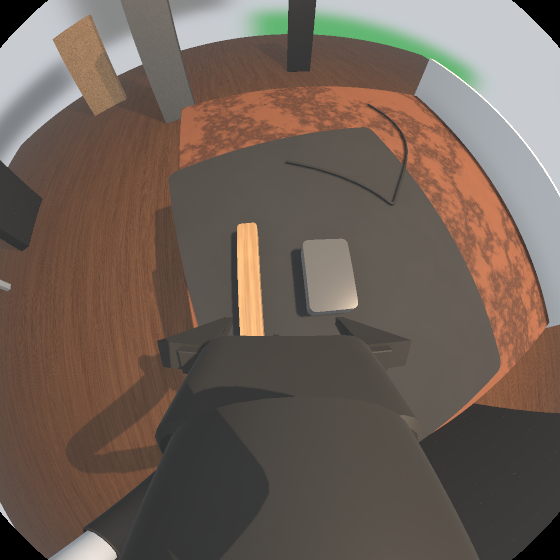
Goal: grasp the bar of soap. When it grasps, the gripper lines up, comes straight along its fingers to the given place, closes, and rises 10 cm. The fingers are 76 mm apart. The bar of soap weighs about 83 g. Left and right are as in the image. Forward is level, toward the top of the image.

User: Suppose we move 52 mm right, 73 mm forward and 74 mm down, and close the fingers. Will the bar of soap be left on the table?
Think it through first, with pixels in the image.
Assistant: Open fingertips: (294, 264) and (358, 264)
Their height above the table: 14 mm
Way in: clear.
The fingers overlap it by 14 mm from their tips.
Width at the pads: 53 mm
Once gripped, the pads press on it head-on.
Weight: about 83 g
Center of mass: (328, 276)
The pads can hold that.
Answer: No

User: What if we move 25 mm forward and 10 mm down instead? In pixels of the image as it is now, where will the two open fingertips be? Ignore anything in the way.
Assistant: (236, 290) and (330, 290)

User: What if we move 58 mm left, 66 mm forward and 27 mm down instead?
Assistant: (185, 254) and (261, 252)
